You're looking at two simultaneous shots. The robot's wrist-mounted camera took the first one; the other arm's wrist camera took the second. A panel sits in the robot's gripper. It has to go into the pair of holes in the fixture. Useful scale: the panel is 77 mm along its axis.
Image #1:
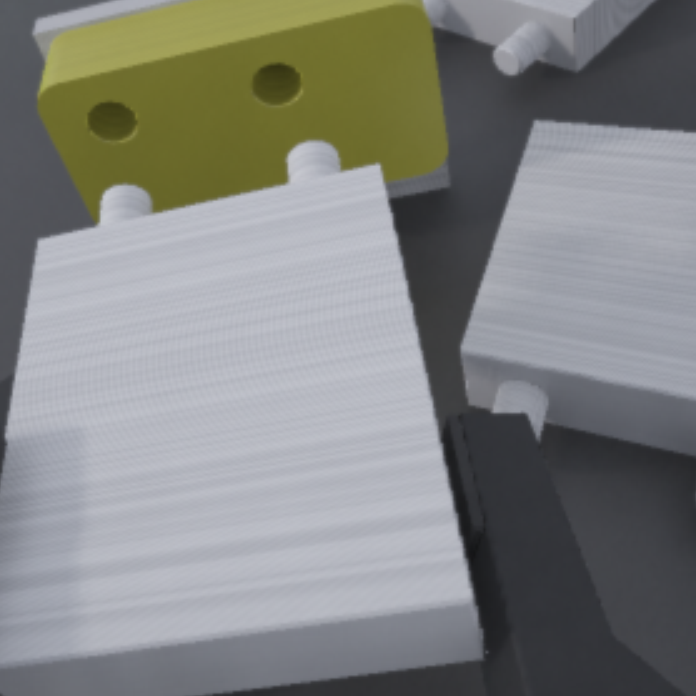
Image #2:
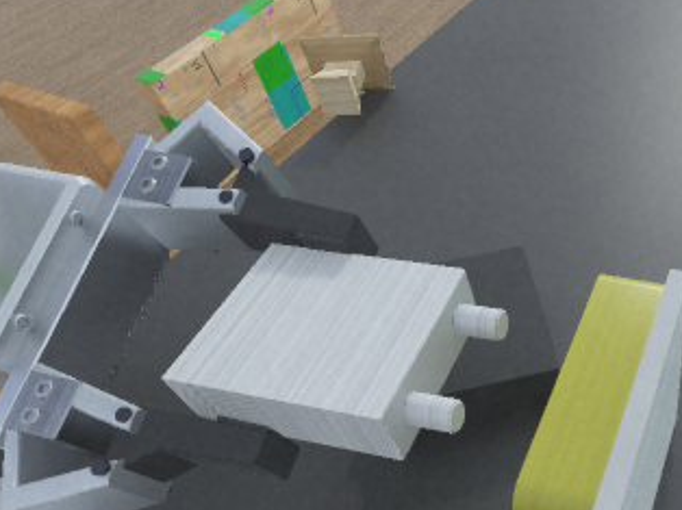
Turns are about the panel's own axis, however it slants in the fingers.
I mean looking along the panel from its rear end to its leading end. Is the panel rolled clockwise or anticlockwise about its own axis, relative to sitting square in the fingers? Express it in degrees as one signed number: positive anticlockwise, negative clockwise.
16.1
